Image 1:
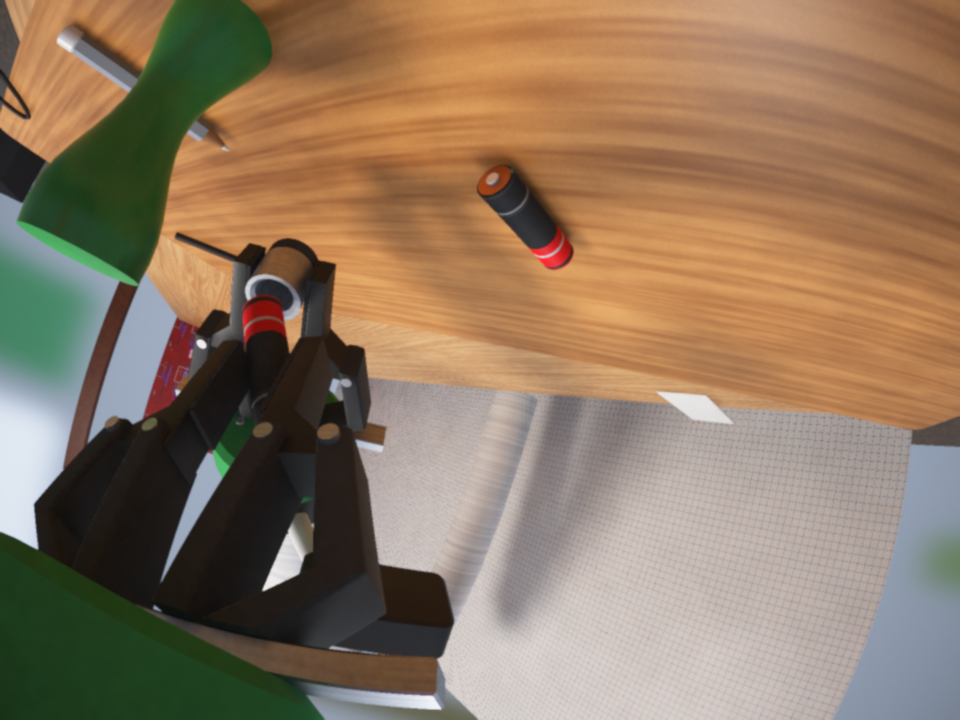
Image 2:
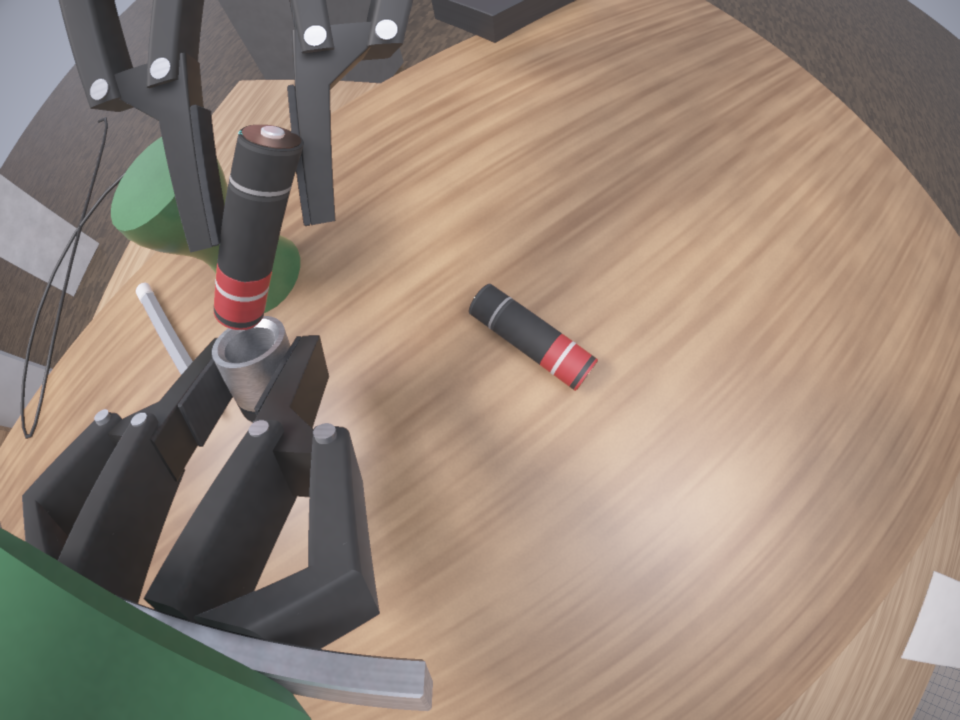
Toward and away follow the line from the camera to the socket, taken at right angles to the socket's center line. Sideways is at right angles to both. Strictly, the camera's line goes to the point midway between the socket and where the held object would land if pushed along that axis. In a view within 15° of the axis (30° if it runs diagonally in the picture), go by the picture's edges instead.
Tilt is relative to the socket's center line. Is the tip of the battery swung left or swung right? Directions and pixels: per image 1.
It's swung left.
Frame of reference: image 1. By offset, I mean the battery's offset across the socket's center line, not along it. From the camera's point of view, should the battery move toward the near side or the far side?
Toward the far side.
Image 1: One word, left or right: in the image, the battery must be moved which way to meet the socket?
right
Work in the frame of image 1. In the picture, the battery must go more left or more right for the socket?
More right
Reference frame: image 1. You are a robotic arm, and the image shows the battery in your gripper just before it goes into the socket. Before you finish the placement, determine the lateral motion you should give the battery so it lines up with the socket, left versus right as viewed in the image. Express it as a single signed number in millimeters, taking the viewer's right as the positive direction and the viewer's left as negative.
+1 mm
